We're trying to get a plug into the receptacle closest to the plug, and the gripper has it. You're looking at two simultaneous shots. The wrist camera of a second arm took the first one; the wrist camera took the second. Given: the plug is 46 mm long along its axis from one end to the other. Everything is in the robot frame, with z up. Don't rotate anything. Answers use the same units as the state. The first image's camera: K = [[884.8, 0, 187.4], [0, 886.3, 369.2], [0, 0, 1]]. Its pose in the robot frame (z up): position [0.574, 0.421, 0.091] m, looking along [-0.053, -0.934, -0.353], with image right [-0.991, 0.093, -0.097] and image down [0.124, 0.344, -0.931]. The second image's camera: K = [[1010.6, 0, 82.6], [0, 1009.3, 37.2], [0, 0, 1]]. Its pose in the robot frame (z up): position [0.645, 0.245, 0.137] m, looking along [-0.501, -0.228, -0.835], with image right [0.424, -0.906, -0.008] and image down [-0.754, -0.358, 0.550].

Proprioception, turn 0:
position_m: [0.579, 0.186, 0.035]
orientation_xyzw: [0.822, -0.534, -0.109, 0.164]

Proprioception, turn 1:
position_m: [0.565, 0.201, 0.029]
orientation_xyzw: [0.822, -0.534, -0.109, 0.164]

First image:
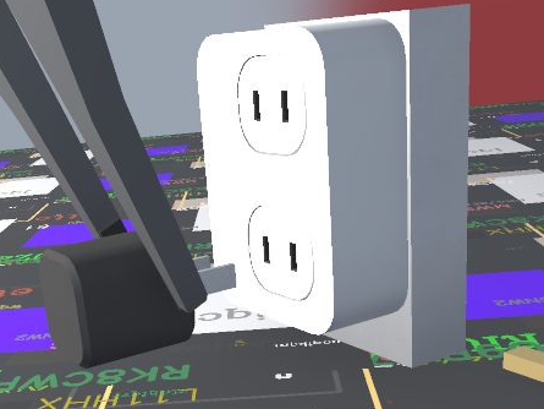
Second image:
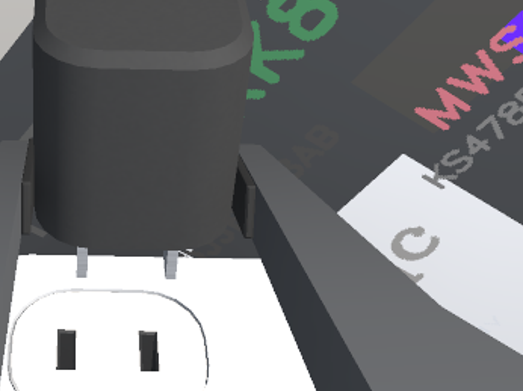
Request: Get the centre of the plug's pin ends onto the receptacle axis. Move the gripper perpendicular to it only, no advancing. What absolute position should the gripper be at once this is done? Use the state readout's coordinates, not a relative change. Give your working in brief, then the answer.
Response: Now at [0.565, 0.201, 0.029]
Move by [-0.001, 0.002, 0.002]
x: 0.565 - 0.001 = 0.564
y: 0.201 + 0.002 = 0.203
z: 0.029 + 0.002 = 0.031
So: [0.564, 0.203, 0.031]
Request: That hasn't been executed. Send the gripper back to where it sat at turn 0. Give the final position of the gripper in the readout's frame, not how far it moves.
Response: [0.579, 0.186, 0.035]
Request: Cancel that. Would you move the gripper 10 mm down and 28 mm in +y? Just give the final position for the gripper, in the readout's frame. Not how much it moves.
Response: [0.565, 0.229, 0.019]
